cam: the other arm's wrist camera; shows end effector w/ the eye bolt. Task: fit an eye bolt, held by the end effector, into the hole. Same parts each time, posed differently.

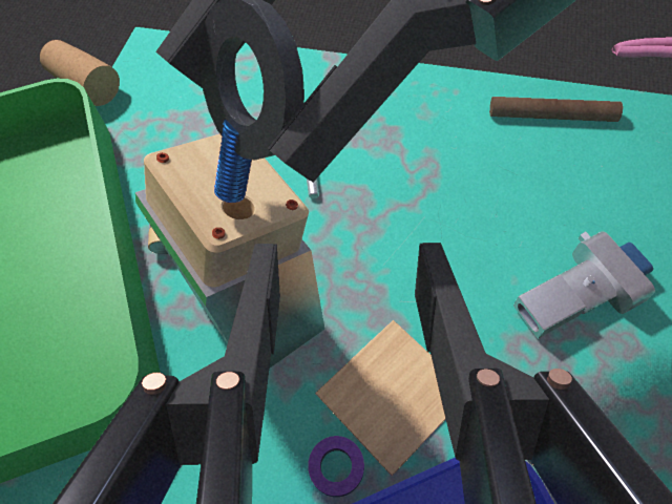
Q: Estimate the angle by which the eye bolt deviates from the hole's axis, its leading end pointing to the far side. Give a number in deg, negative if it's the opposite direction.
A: -6

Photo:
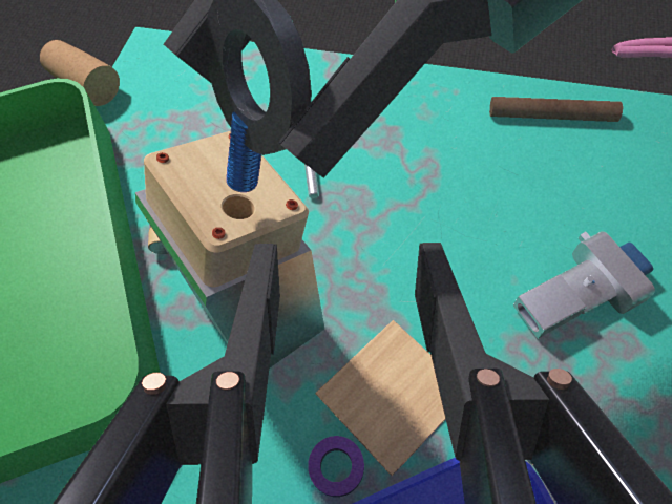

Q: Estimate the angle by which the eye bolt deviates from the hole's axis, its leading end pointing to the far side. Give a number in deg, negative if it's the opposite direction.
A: 0

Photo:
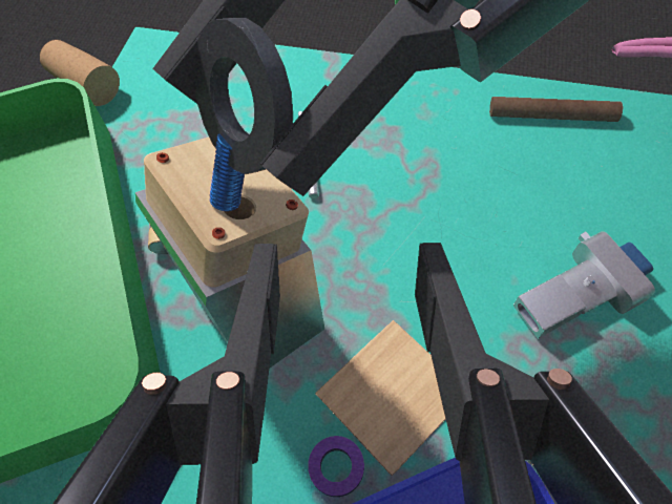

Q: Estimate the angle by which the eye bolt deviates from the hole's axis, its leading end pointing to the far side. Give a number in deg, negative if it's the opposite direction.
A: -4

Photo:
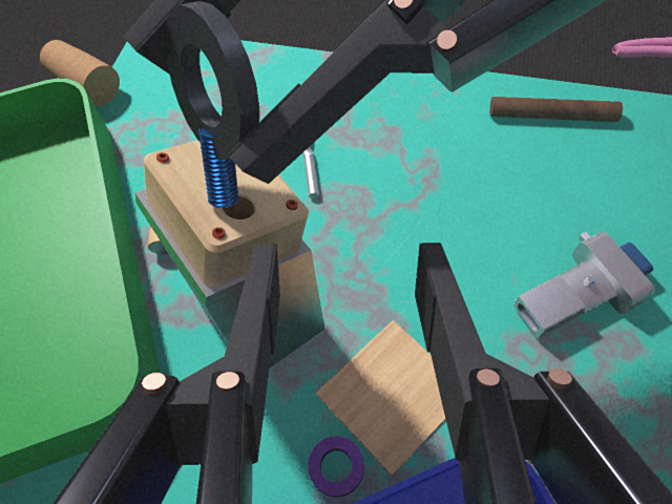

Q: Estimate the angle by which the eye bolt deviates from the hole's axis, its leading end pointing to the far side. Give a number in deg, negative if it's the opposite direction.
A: -10

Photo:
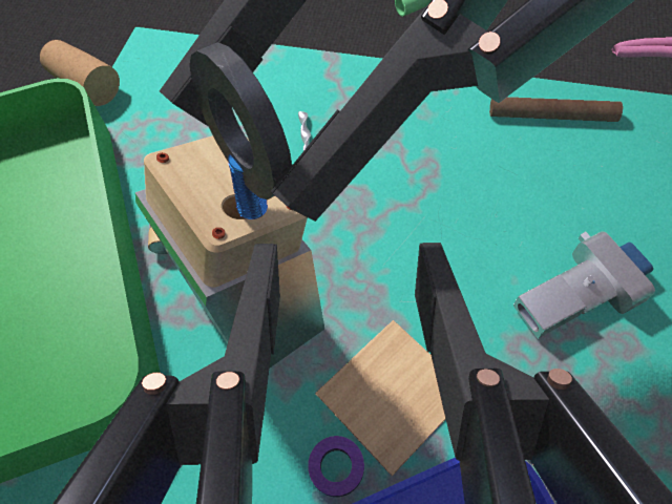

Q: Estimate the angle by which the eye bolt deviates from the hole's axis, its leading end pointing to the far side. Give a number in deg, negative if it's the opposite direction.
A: 10

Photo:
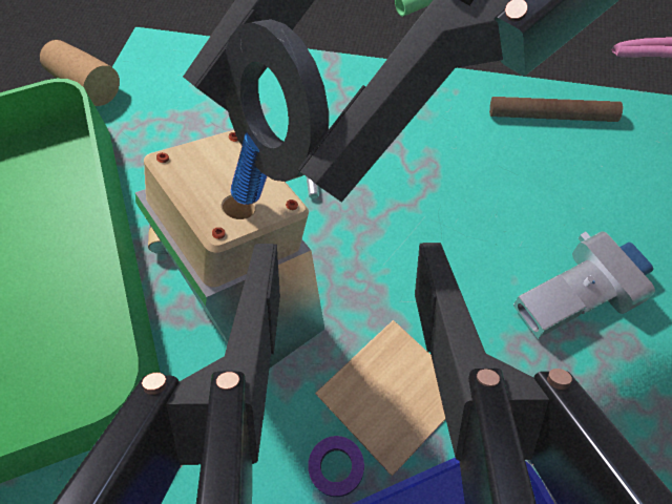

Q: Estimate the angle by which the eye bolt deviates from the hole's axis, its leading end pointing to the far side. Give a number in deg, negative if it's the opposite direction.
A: 6

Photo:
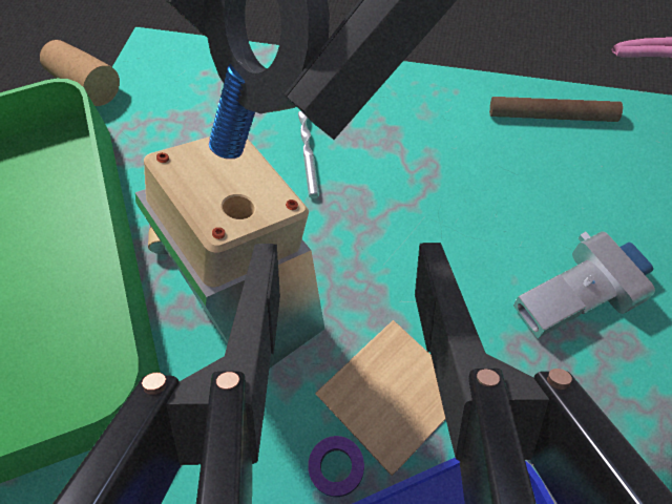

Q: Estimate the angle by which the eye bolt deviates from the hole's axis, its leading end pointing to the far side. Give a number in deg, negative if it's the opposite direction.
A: -2

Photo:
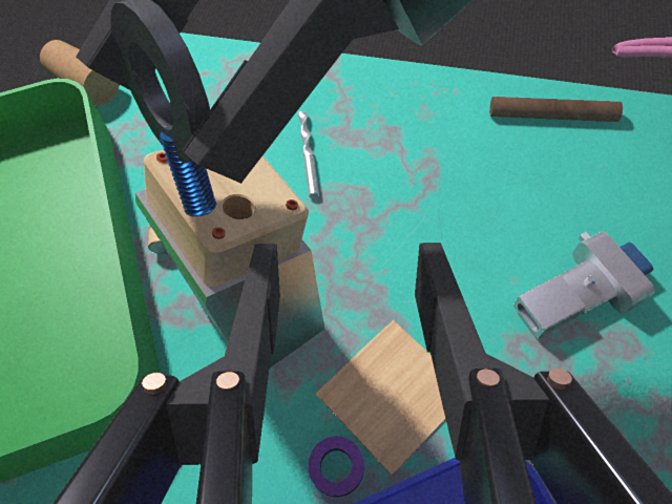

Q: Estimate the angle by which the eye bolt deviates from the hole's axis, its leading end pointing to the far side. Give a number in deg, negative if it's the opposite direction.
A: -13
